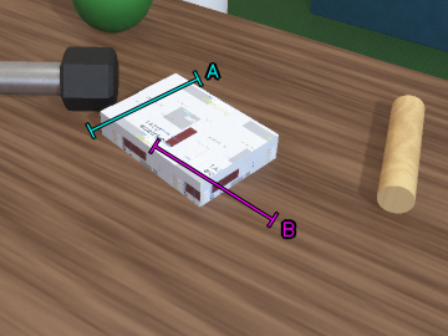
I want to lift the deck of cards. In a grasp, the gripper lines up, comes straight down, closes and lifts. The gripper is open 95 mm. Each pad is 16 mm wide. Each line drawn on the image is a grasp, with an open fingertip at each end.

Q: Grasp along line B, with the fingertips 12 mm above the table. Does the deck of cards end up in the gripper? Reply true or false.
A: false
